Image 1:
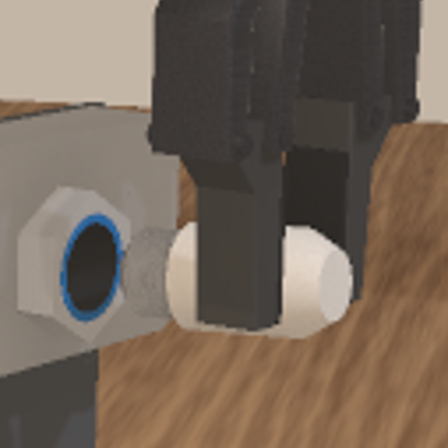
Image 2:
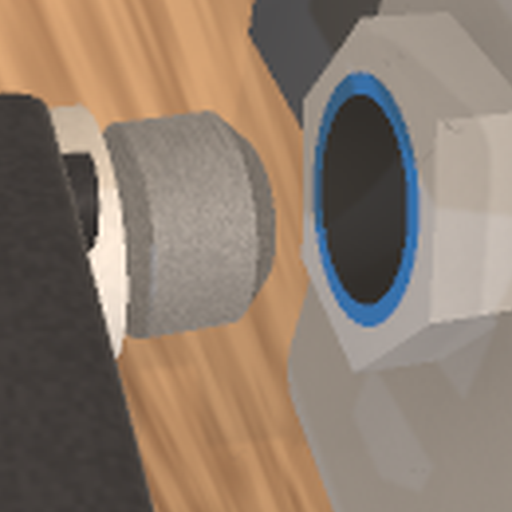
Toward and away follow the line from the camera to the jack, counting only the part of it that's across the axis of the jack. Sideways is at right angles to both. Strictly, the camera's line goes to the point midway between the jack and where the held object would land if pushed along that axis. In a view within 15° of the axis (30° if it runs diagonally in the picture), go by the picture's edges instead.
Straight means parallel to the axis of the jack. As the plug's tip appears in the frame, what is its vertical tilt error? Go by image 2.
Tip tilted up
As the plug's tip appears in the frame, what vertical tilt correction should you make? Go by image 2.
Tip tilted down
